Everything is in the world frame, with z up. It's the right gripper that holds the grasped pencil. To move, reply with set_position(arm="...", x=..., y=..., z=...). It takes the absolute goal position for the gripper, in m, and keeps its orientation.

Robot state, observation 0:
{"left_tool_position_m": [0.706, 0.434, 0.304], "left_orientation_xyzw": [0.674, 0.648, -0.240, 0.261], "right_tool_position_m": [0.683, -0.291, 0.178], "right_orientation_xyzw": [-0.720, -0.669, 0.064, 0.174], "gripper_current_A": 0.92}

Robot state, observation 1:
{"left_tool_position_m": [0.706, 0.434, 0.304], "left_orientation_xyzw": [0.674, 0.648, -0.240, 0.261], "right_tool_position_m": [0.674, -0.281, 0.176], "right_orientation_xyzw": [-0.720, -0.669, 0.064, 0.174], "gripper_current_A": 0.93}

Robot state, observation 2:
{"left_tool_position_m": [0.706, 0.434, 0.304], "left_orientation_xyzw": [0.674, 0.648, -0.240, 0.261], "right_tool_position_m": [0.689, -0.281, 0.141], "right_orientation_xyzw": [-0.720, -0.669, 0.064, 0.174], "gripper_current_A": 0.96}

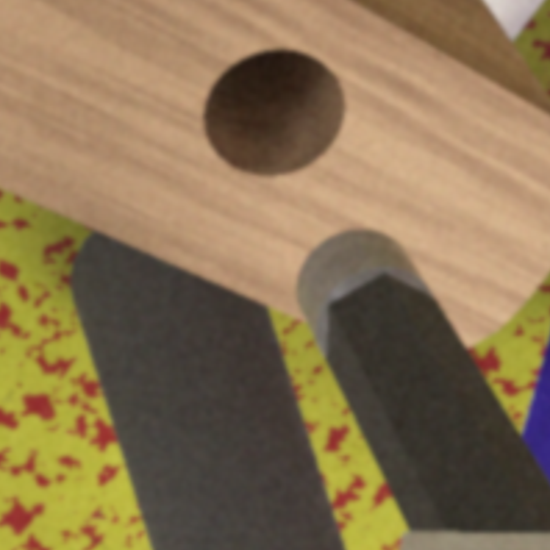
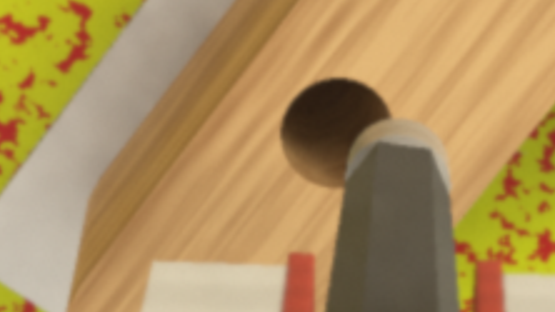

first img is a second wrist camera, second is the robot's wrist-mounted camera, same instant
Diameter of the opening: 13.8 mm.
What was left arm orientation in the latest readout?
[0.674, 0.648, -0.240, 0.261]

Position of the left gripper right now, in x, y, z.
[0.706, 0.434, 0.304]

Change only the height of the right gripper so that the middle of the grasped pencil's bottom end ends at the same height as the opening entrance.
set_position(arm="right", x=0.689, y=-0.281, z=0.118)

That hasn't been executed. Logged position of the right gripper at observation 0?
[0.683, -0.291, 0.178]
